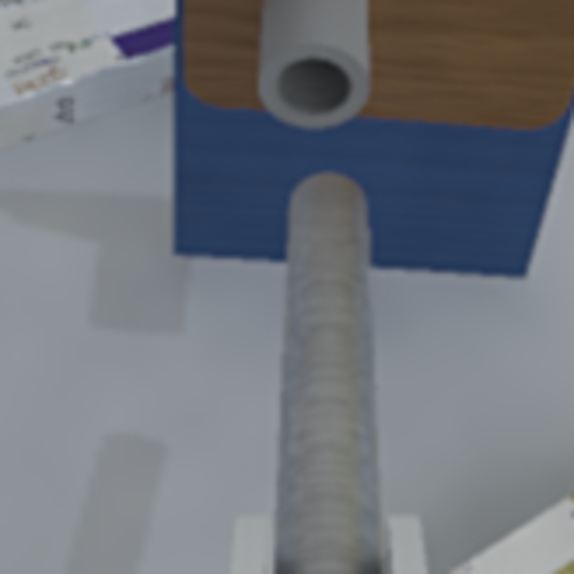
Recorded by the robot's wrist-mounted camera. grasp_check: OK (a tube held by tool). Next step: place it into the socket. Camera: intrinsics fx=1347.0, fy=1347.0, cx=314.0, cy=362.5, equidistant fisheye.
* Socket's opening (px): [313, 87]
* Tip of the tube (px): [328, 207]
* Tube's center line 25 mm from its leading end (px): [328, 299]
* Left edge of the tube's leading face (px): [289, 206]
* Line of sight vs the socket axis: 41°
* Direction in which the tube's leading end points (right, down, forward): [0.01, -0.61, 0.80]

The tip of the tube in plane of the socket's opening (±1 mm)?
No
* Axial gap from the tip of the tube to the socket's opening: 28.2 mm
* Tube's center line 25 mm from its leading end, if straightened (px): [327, 333]
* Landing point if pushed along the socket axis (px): [329, 88]

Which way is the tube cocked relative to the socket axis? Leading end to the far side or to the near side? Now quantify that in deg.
15° to the far side

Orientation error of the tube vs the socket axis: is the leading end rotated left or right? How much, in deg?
0°
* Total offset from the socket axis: 2.7 mm
